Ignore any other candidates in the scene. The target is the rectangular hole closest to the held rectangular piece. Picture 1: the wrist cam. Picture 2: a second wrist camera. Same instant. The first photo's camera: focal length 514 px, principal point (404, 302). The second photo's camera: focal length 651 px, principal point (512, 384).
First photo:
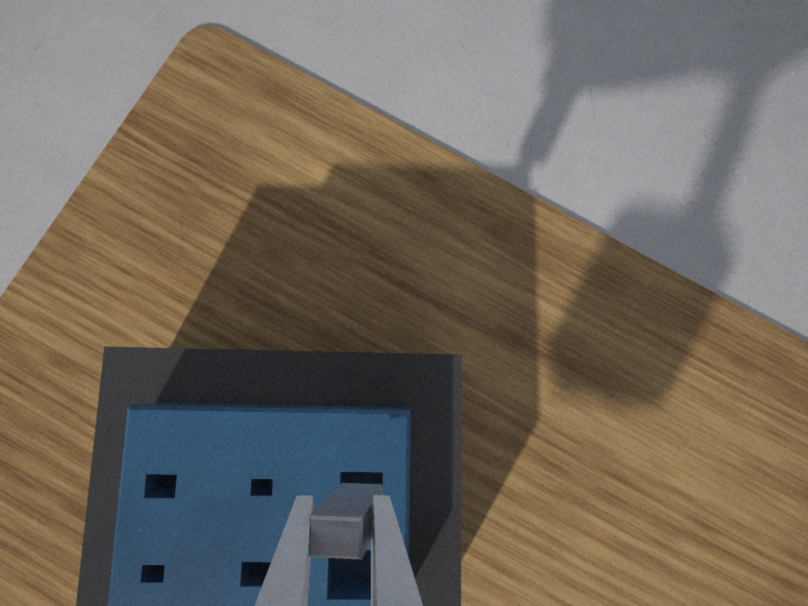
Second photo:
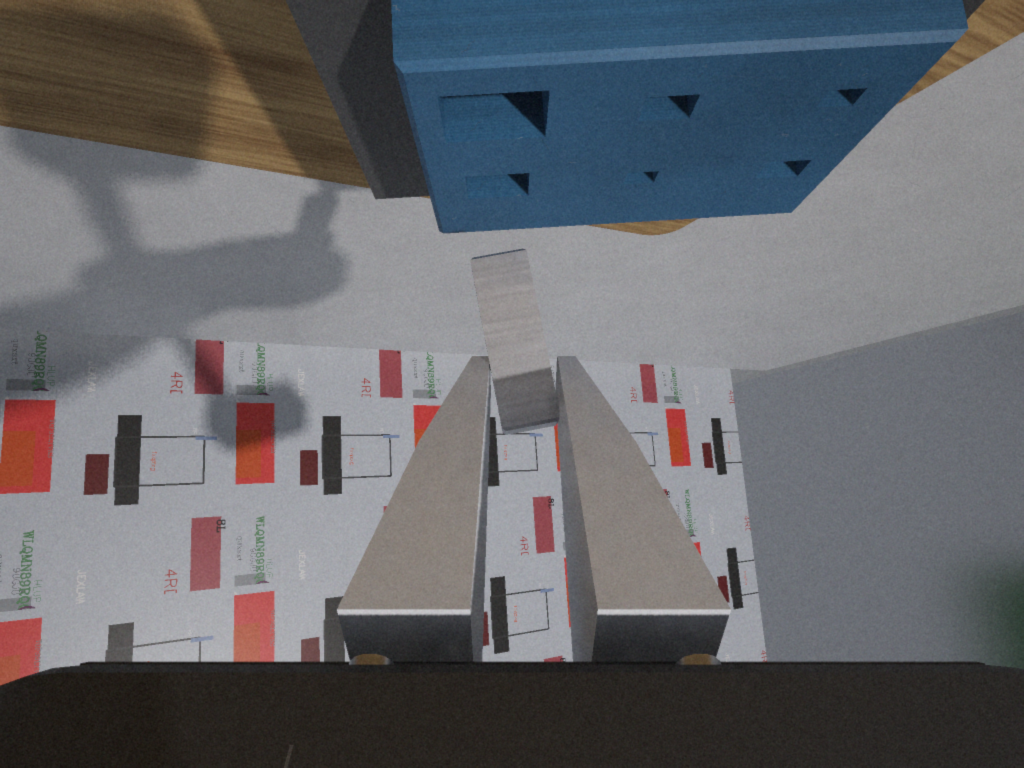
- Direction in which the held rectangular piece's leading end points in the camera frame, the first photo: [0.08, 0.15, 0.99]
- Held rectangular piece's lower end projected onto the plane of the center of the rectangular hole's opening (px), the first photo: (364, 487)
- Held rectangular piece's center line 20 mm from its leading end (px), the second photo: (516, 349)
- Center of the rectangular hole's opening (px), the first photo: (361, 488)
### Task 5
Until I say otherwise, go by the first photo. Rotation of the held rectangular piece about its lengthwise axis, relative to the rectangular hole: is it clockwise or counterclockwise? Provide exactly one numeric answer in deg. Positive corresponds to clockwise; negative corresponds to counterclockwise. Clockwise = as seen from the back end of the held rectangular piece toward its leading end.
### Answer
0
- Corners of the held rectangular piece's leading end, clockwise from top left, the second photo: (472, 257), (522, 248), (522, 261), (474, 269)
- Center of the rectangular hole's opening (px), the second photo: (497, 186)
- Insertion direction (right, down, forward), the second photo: [-0.06, -0.98, 0.18]
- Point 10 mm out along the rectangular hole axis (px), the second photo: (500, 230)
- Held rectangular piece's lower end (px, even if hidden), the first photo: (362, 498)
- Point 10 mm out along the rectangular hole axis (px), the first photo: (359, 495)
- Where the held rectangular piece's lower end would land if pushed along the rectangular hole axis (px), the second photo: (493, 187)
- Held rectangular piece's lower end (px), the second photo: (498, 259)
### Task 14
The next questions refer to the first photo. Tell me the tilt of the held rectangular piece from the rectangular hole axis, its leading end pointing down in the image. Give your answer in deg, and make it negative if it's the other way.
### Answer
0
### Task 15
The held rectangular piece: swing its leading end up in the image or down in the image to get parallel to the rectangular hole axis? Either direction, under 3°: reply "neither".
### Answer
neither
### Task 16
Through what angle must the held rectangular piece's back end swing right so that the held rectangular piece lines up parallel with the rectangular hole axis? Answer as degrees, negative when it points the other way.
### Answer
7
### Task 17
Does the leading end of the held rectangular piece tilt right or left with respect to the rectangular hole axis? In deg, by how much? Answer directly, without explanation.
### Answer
7° right
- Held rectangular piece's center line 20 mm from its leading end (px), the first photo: (349, 517)
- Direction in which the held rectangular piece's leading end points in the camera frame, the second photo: [-0.19, -0.96, 0.18]
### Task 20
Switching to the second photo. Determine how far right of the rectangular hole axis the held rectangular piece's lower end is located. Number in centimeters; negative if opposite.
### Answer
-0.1
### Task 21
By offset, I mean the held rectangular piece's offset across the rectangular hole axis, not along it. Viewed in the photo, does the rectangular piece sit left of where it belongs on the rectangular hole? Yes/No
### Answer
Yes
